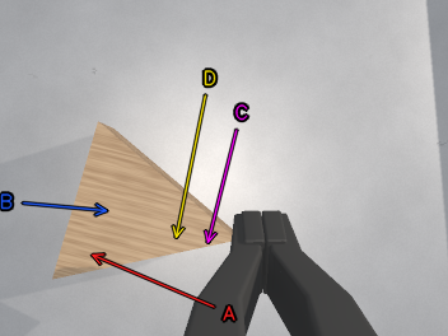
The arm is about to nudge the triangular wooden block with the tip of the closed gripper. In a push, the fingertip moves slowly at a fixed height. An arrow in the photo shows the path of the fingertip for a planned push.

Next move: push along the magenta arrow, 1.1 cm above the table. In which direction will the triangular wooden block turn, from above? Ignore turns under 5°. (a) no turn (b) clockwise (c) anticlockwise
b
